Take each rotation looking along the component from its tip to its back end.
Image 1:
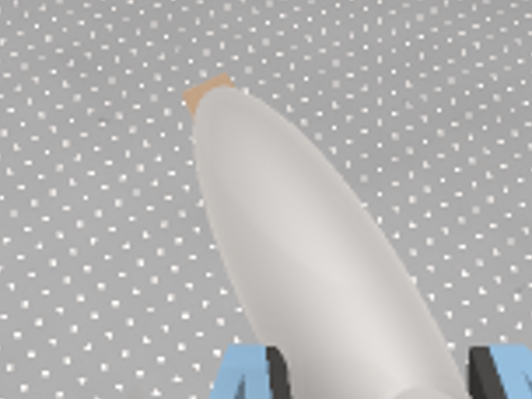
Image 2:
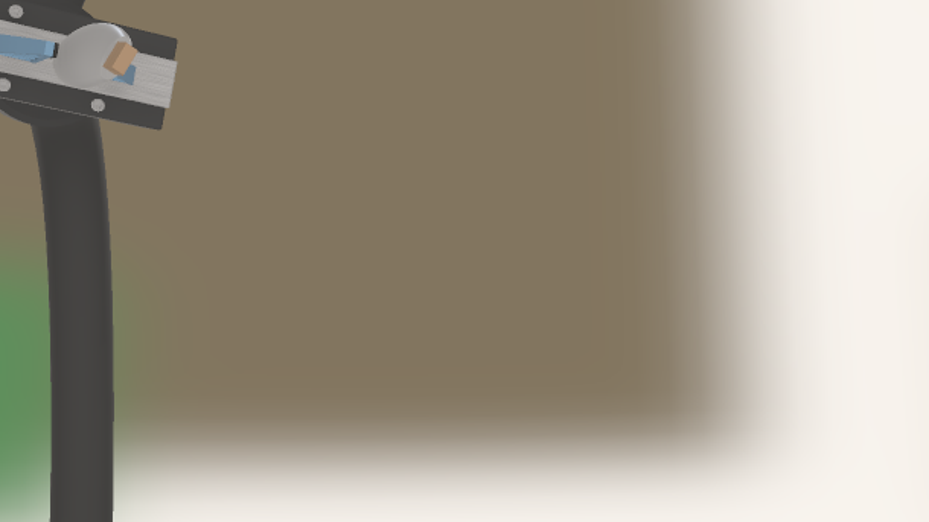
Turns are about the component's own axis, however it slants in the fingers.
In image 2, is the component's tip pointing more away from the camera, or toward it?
Toward
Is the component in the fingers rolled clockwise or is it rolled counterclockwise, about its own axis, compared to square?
Clockwise
